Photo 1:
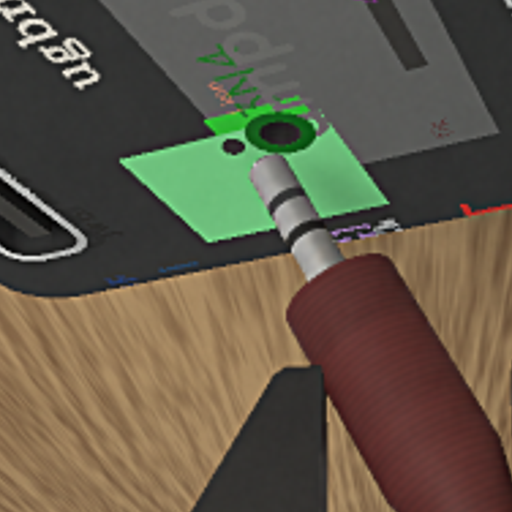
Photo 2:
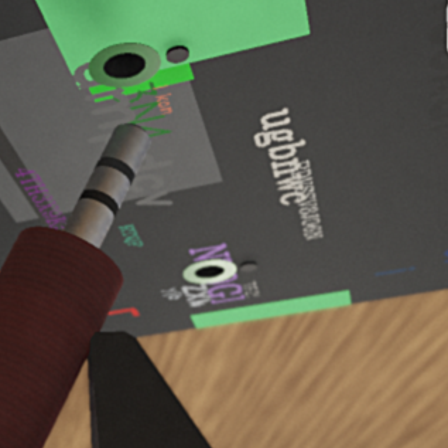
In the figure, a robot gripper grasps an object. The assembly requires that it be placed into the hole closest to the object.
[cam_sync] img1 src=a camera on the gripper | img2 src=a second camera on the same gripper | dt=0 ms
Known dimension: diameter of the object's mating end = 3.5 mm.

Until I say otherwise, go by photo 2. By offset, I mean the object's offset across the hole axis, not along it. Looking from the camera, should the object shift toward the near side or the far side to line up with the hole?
Near side

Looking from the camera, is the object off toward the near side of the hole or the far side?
Far side

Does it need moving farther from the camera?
No.

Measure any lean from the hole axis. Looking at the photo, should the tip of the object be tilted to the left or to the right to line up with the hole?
To the left.
